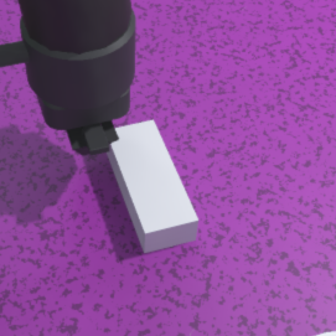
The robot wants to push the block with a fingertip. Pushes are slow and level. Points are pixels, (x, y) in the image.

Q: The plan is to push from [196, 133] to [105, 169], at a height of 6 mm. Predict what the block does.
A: It slides, and turns counterclockwise by about 50° (seen from above).
